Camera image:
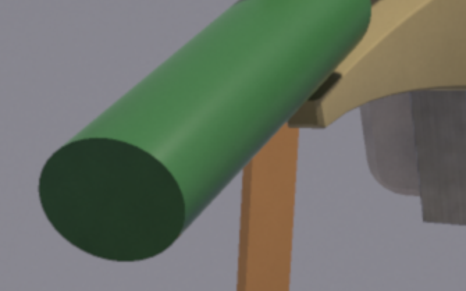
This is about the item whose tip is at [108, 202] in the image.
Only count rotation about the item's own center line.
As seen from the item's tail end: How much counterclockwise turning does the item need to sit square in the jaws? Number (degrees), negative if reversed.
+17

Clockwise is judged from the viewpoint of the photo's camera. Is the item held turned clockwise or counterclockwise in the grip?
counterclockwise
